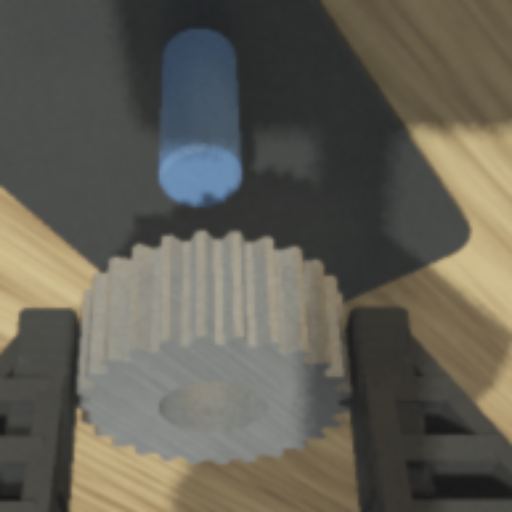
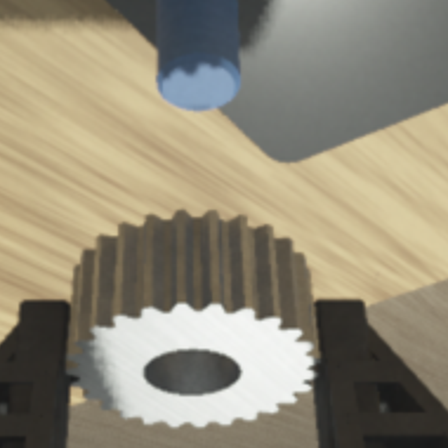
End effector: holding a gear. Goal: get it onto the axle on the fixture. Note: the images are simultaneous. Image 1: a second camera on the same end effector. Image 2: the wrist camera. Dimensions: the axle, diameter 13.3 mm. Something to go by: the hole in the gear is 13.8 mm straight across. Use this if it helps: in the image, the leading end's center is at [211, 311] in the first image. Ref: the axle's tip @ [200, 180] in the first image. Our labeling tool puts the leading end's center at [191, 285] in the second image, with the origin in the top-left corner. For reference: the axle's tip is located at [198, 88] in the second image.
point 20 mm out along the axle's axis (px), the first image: [201, 271]
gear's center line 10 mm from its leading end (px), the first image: [212, 376]
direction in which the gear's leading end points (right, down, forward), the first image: [0.00, -0.85, 0.52]
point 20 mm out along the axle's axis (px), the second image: [199, 195]
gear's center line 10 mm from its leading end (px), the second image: [191, 344]
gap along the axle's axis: 32 mm
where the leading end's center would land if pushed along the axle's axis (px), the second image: [189, 109]
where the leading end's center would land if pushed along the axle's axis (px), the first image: [208, 155]
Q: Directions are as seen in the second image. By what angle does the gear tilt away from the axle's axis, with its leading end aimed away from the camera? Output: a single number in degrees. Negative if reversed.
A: 7
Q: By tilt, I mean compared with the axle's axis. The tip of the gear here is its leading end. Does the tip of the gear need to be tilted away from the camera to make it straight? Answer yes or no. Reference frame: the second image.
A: no
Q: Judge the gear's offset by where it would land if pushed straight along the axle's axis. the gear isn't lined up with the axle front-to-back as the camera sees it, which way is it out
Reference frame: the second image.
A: back, away from the camera
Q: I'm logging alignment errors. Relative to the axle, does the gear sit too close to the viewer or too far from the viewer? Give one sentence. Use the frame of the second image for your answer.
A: It sits too far from the viewer.
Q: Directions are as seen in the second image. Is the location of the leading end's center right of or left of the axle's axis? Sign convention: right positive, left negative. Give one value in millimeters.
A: -1
